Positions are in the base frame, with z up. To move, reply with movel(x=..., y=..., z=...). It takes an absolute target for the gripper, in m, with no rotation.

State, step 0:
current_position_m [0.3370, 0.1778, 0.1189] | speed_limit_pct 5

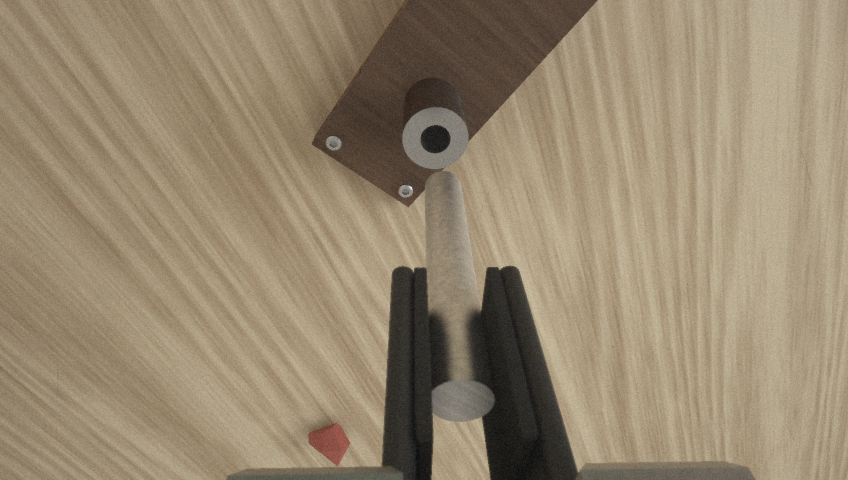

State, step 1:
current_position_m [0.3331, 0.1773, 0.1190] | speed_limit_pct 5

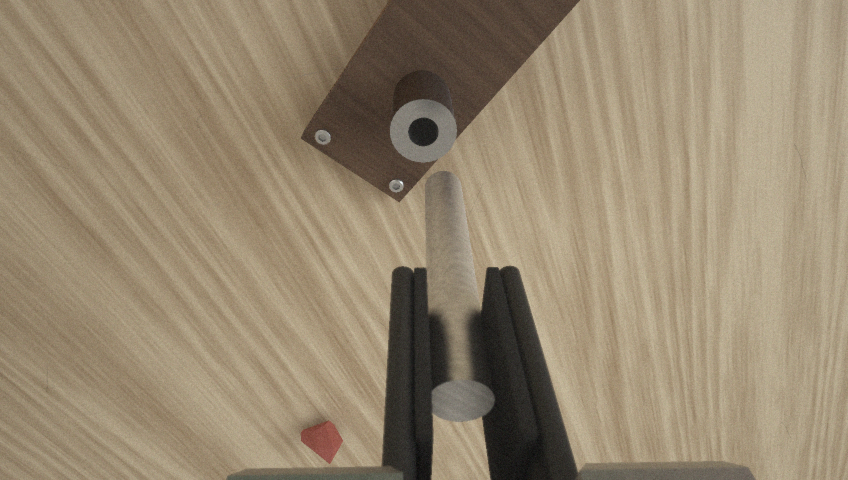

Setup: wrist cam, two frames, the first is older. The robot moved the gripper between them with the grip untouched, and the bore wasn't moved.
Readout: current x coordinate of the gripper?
0.3331

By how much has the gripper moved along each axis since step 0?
[-0.0039, -0.0005, 0.0001]

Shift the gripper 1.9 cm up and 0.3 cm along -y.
movel(x=0.3331, y=0.1743, z=0.1380)
